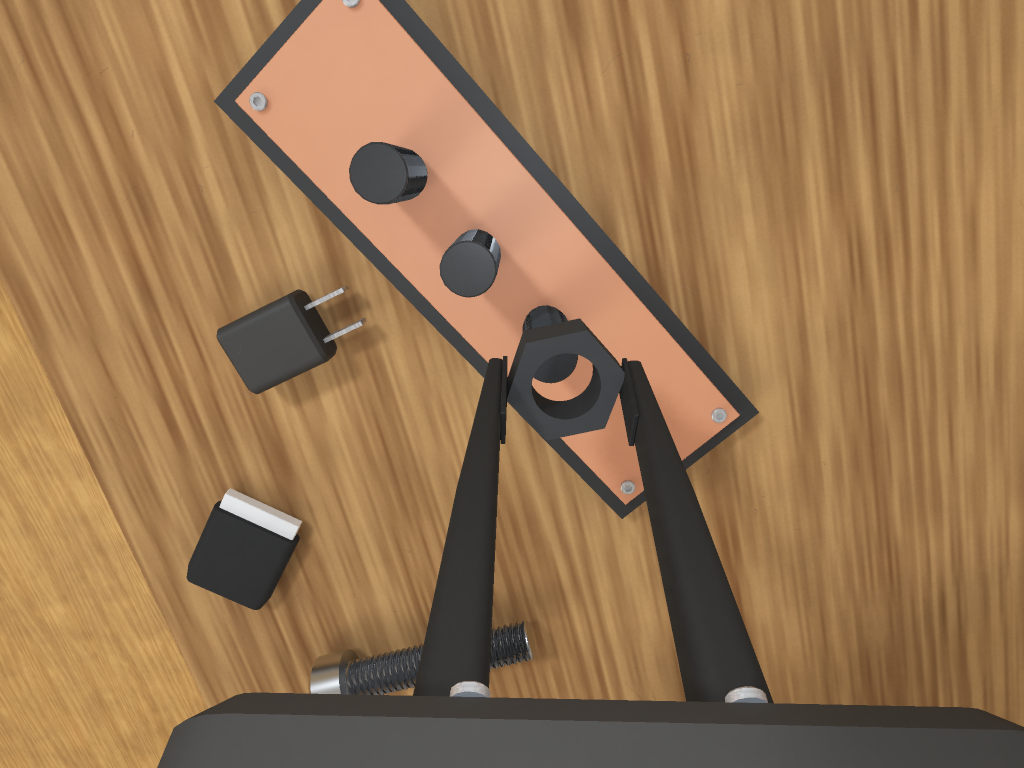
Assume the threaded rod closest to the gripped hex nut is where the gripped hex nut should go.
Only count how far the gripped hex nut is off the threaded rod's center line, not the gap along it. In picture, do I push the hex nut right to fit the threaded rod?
No
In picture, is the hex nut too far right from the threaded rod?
Yes
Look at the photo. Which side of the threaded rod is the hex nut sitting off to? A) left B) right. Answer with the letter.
B
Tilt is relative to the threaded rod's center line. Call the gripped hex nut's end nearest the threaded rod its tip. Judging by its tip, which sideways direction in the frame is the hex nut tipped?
Left
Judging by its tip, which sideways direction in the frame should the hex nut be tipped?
Right
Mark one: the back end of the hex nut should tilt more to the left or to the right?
left
